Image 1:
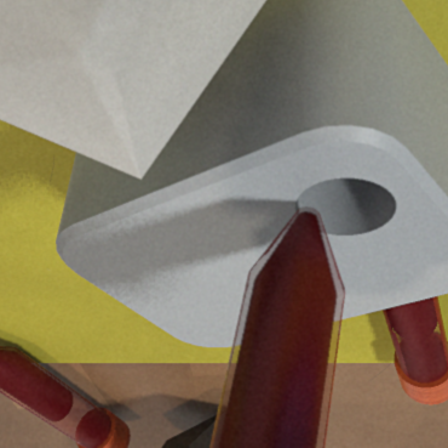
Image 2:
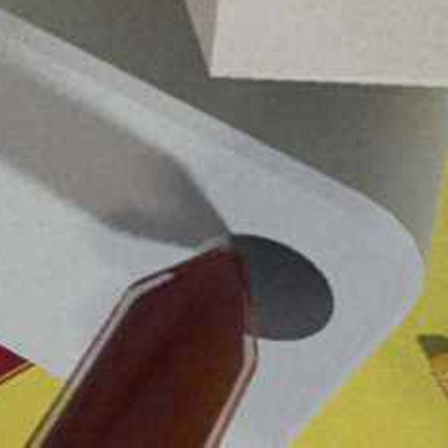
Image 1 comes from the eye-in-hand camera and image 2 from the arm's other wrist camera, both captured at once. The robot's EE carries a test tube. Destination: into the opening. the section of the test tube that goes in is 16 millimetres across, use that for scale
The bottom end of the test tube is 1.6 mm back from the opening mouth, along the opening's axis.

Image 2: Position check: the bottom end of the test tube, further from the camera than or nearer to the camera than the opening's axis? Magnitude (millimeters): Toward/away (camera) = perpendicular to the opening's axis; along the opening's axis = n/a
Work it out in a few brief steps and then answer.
Image 2: tip at (229, 258), opening at (259, 288)
Image 1: tip at (308, 213), opening at (345, 208)
Let g be the gap along the axis, d the offset away from image 2's camera, and s the offset to the right in image 2
s ≈ -4.3 mm
In image 2 it looks -2.0 mm out along the axis: 0.74 g + 0.68 d + 0.01 s = -2.0
In image 1 it looks -6.3 mm across the axis (right is positive): 0.63 d + 0.78 s = -6.3
Solving: g = 1.7 mm, d = -4.7 mm
Answer: nearer, 4.7 mm

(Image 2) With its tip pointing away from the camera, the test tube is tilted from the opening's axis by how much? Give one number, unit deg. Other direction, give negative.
6

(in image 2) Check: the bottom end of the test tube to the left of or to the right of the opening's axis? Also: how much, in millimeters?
left, 4.3 mm

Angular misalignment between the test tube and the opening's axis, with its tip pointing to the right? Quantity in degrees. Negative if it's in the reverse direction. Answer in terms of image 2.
6
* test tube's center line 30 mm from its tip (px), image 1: (280, 375)
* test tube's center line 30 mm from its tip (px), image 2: (130, 433)
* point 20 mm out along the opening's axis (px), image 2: (216, 419)
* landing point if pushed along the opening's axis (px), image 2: (233, 249)
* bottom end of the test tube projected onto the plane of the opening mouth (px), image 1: (308, 205)

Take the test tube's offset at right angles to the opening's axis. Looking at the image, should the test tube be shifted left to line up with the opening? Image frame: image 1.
No

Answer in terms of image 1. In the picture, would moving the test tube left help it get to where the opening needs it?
No
